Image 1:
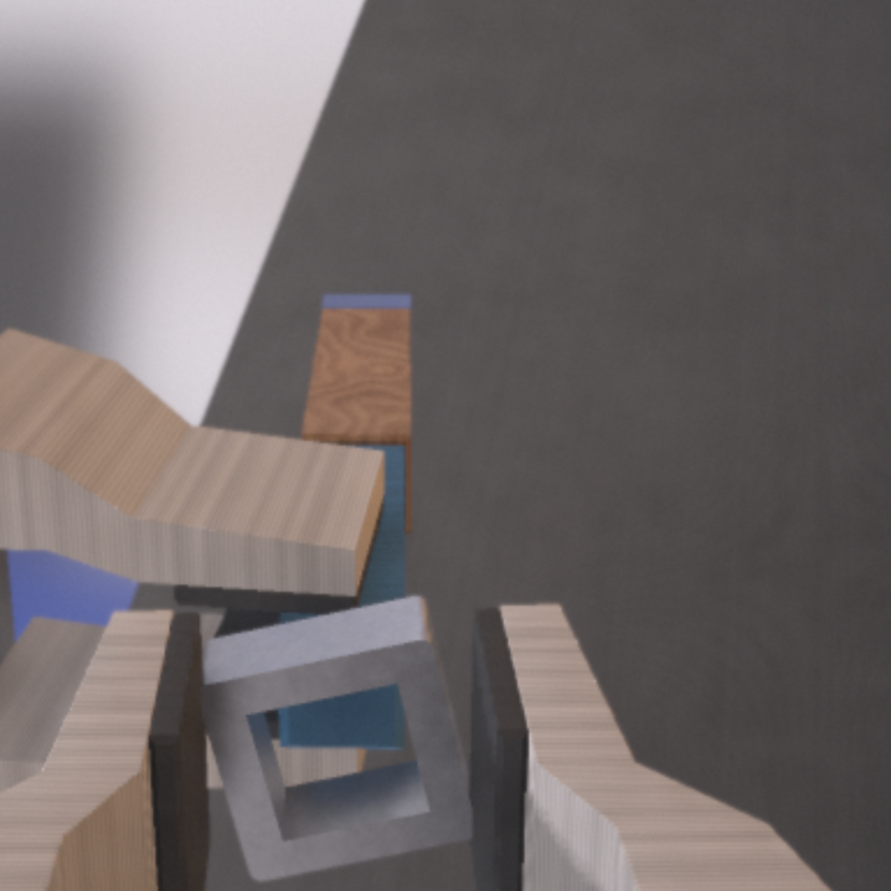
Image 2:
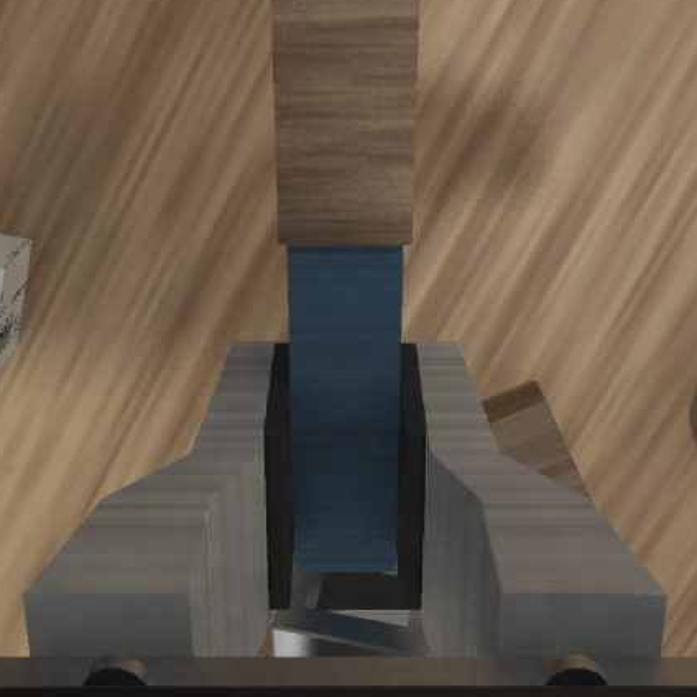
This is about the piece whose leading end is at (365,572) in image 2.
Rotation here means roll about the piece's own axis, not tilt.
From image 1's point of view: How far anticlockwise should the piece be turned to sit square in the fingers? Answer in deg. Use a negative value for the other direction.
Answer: -12.5
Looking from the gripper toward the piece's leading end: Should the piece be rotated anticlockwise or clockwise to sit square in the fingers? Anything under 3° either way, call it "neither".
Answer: clockwise
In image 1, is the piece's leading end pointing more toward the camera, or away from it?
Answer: away
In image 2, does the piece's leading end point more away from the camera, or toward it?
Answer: toward
